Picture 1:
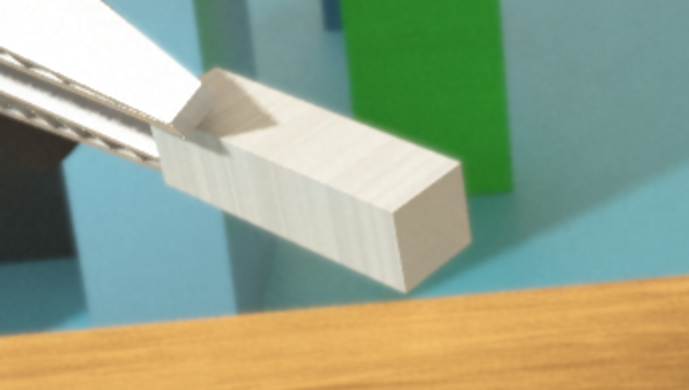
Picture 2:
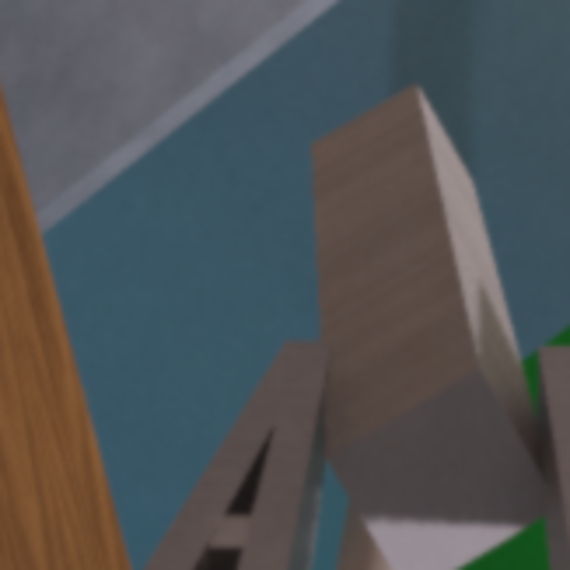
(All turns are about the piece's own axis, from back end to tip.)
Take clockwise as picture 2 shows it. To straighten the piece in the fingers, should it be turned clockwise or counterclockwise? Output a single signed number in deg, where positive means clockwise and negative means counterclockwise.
29

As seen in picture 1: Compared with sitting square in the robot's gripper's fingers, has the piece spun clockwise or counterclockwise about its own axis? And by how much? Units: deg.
29° clockwise

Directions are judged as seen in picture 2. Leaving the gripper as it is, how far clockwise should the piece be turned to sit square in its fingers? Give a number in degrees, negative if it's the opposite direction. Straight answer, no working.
29
